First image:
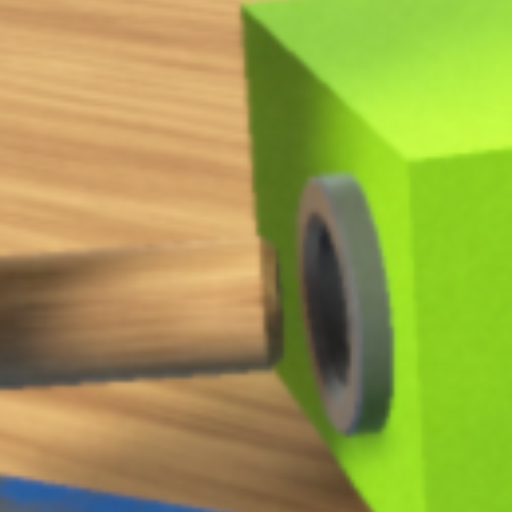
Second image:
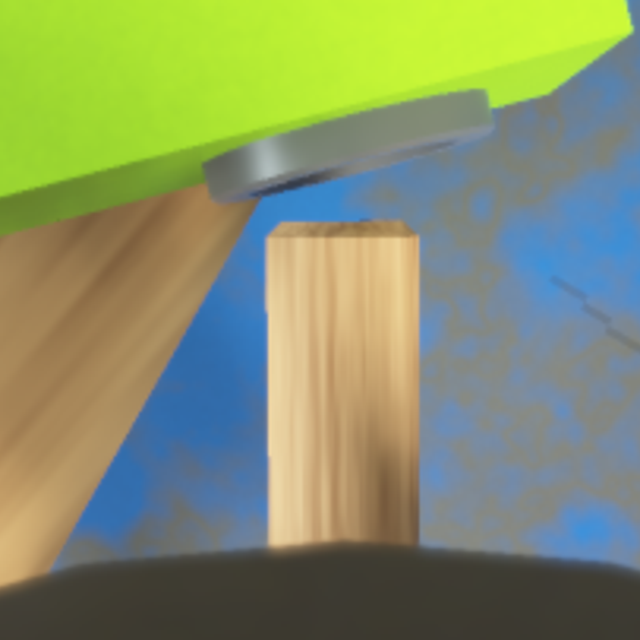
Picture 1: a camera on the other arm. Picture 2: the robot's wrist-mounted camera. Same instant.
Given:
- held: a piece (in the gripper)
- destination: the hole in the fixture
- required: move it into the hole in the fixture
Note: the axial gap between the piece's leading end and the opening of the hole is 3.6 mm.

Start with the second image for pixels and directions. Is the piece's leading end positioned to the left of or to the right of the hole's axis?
left
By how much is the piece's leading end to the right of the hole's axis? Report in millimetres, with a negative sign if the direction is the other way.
-2
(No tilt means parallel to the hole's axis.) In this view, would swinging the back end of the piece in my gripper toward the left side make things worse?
Yes
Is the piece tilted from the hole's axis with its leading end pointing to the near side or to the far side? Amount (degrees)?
near side, 1°
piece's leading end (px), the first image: [279, 303]
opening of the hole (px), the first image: [325, 307]
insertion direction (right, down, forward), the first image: [0.98, -0.14, 0.15]
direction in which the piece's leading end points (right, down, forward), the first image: [0.99, -0.07, -0.08]
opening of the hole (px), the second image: [353, 168]
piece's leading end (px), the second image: [342, 221]
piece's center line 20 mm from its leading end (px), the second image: [344, 486]
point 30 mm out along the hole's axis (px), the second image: [450, 554]
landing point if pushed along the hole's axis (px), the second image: [330, 174]
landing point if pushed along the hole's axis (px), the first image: [320, 297]
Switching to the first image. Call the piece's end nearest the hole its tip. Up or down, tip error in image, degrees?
Down 3°
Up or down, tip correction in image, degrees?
Up 3°
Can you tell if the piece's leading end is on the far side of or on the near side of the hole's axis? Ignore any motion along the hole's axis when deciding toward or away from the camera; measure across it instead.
far side
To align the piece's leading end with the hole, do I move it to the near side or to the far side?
near side
